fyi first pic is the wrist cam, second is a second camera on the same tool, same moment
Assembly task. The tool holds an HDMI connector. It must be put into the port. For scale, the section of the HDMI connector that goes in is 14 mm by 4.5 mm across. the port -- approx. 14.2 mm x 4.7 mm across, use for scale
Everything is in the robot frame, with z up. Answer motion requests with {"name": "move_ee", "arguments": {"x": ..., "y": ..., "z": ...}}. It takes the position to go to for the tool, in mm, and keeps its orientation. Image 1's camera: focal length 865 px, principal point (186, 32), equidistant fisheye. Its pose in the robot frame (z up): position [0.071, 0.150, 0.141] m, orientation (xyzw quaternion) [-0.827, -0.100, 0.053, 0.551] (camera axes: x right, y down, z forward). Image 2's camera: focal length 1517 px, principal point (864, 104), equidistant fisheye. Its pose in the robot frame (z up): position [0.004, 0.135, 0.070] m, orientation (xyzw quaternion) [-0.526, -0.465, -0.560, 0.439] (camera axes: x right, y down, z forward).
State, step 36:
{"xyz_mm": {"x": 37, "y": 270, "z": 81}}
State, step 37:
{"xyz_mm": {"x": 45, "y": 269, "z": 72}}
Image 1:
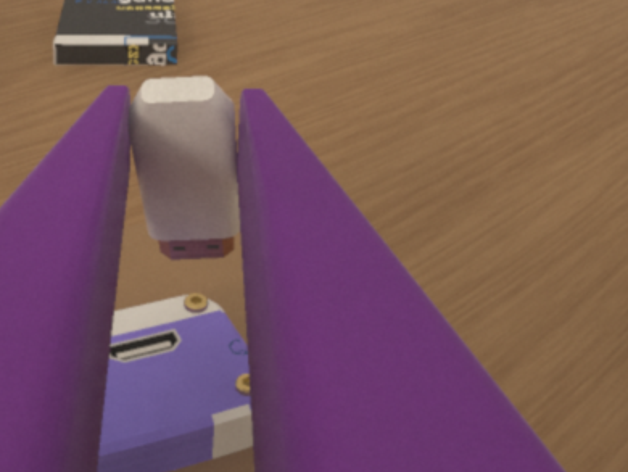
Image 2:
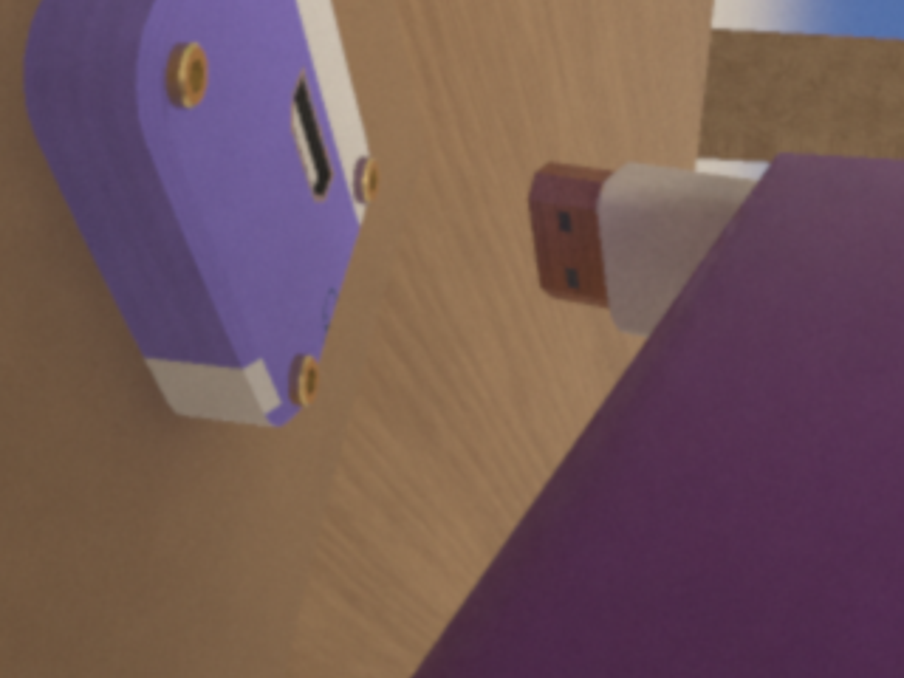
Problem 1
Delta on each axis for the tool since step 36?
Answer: {"x": 8, "y": -1, "z": -9}
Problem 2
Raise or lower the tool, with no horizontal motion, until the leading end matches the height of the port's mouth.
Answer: {"name": "move_ee", "arguments": {"x": 45, "y": 269, "z": 49}}
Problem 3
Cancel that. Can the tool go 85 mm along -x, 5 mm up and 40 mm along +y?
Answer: {"name": "move_ee", "arguments": {"x": -40, "y": 309, "z": 77}}
